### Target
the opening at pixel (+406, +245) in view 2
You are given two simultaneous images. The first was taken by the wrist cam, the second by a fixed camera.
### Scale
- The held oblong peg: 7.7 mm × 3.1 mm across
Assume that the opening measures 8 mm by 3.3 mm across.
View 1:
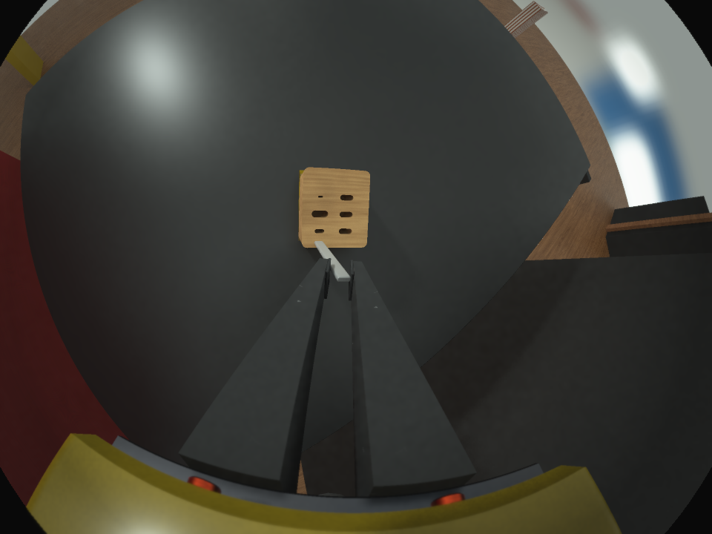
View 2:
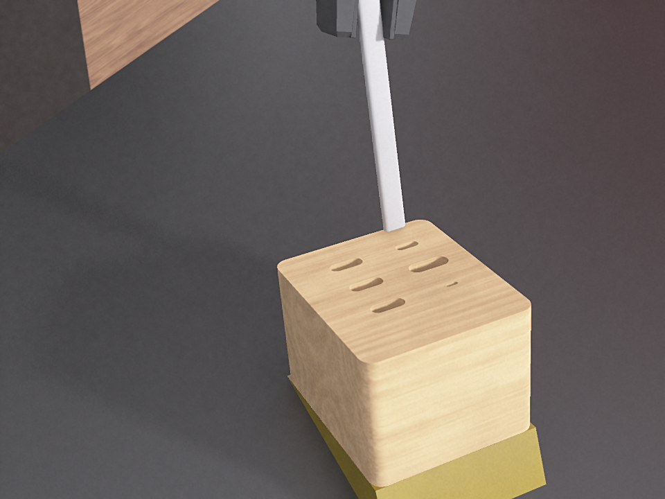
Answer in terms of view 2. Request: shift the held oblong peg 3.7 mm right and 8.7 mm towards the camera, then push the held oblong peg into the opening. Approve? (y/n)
No. Swing the held oblong peg's tail end 3° right and 3° towards the camera, pivoting on its tip. Roll it 2° counterclockwise, as seen from its tail end. Then make that move, and guide it straight in.
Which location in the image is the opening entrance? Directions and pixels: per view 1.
(319, 231)
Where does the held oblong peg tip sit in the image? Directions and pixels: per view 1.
(318, 242)
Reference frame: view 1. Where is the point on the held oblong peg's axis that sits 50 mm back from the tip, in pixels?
(330, 260)
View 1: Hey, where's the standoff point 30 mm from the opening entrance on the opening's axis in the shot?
(325, 235)
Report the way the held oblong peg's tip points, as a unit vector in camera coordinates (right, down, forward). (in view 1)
[-0.29, -0.31, 0.90]
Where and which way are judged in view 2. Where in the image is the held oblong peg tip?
(394, 228)
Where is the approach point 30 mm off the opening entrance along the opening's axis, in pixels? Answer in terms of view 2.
(402, 161)
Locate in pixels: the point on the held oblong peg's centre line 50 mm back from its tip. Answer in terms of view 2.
(377, 83)
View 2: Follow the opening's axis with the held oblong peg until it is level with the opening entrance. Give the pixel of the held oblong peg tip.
(394, 233)
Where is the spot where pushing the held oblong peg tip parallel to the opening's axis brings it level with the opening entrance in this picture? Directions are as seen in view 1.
(318, 242)
